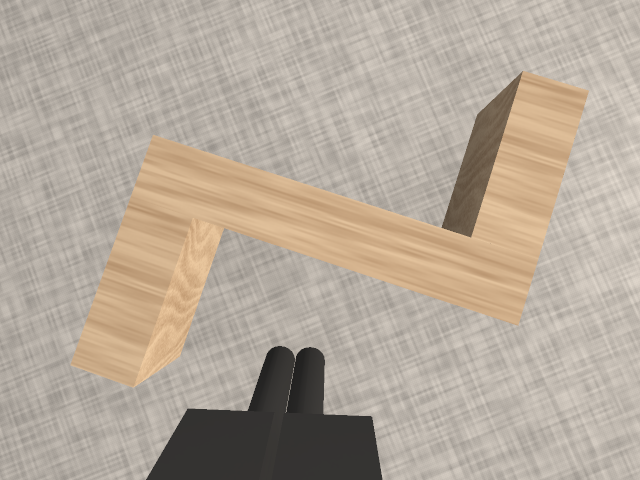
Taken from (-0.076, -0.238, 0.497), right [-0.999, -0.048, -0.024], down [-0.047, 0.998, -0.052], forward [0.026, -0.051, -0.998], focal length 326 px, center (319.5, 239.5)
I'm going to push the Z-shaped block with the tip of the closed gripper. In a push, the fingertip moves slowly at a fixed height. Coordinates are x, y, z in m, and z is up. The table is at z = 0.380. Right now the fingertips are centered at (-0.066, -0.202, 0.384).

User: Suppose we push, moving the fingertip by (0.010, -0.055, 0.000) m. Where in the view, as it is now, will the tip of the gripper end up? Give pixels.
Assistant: (274, 197)

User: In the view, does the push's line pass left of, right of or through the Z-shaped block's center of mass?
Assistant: Left of it

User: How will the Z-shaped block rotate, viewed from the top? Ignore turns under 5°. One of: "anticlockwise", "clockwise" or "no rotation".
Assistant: clockwise
